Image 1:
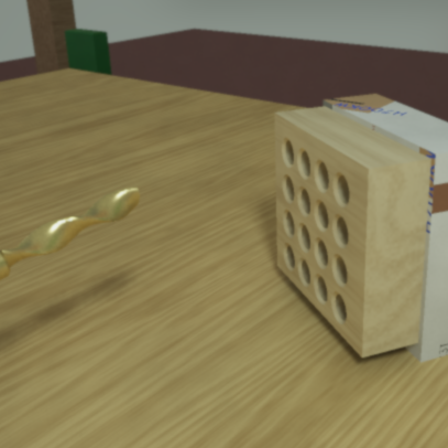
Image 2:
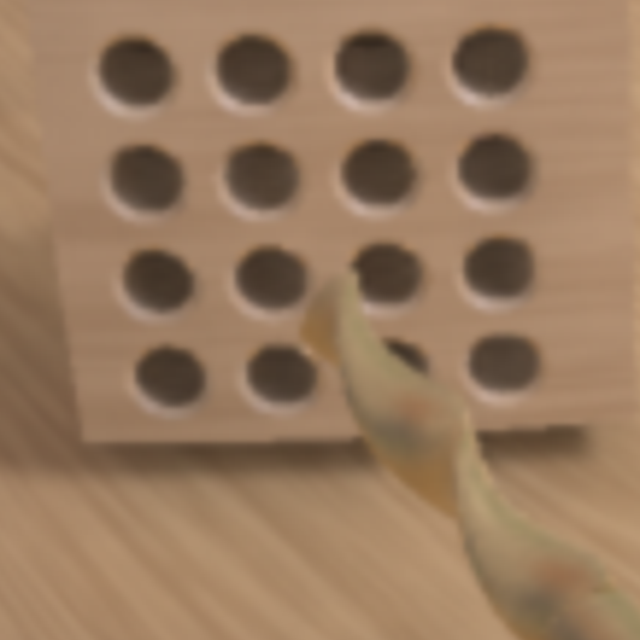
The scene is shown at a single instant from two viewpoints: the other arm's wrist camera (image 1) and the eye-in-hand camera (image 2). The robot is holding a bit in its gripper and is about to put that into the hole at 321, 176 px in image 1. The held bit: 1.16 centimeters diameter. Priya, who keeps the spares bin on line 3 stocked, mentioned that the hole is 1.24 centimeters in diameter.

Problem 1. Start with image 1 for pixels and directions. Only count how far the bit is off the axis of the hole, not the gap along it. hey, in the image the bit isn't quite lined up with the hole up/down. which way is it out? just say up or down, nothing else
up
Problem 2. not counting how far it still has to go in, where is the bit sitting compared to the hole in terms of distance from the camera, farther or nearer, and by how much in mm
farther, 6.4 mm
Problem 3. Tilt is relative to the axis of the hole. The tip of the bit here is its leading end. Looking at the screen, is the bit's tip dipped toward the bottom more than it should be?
No
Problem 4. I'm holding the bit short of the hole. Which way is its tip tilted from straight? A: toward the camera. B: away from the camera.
B
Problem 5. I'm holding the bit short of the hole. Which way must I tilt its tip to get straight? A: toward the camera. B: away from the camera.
A
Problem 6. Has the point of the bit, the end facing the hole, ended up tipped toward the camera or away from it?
Away from it
